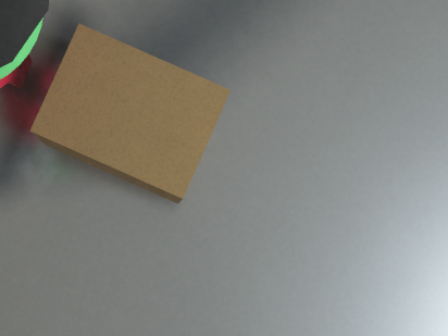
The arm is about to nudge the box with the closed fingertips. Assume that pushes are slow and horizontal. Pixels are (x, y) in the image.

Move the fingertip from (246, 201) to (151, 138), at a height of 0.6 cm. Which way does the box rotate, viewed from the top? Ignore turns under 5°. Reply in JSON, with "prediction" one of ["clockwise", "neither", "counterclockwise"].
{"prediction": "neither"}
